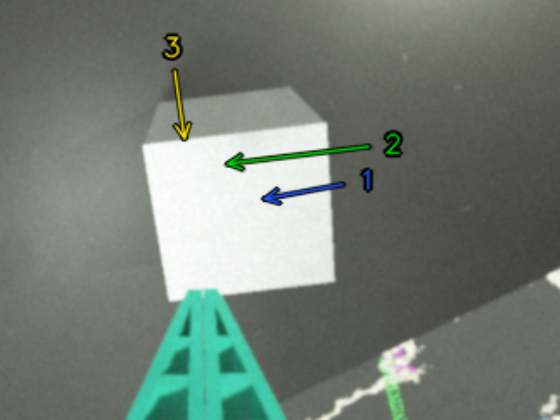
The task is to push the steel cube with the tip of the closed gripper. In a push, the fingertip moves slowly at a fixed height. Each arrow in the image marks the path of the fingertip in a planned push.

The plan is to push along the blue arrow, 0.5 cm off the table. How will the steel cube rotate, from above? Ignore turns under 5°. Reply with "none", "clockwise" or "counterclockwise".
clockwise
